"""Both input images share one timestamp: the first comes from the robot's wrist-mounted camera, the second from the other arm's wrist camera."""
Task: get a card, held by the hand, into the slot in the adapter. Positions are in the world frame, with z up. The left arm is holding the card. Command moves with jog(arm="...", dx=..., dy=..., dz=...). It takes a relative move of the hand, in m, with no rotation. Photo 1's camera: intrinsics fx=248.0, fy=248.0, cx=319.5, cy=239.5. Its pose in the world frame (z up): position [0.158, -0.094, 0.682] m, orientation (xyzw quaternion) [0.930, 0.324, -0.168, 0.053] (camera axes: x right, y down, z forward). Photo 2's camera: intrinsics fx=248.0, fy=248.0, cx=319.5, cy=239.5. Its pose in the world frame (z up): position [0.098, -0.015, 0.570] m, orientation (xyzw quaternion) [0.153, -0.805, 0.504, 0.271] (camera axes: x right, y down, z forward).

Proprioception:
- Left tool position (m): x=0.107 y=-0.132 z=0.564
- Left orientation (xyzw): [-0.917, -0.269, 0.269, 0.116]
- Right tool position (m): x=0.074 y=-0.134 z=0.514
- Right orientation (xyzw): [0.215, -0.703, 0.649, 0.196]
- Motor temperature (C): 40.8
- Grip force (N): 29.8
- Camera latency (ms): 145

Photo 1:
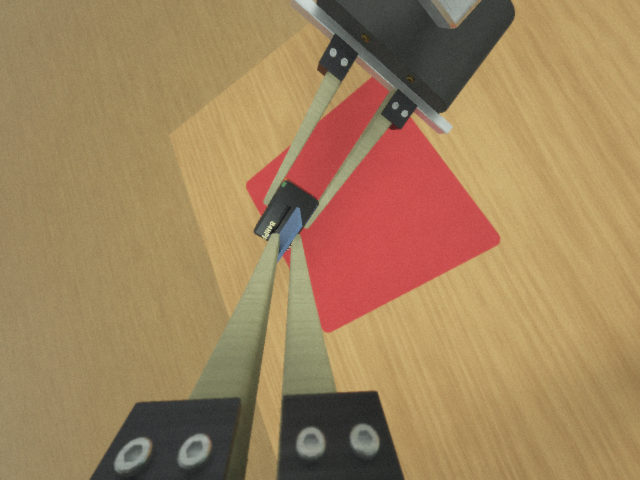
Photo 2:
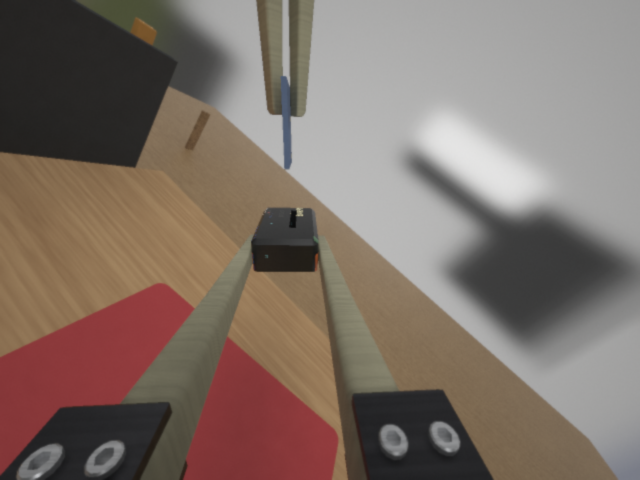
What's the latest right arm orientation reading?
[0.215, -0.703, 0.649, 0.196]
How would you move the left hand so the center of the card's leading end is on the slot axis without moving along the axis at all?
jog(arm="left", dx=-0.001, dy=-0.008, dz=0.001)
